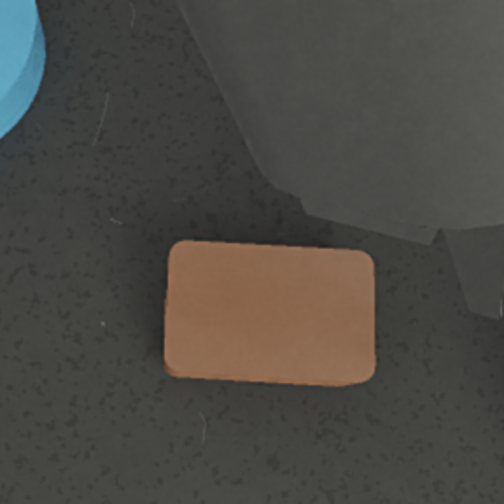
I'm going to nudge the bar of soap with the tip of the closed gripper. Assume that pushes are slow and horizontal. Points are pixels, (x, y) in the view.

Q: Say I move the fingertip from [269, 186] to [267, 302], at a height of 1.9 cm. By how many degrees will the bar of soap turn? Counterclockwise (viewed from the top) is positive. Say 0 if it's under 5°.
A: 0
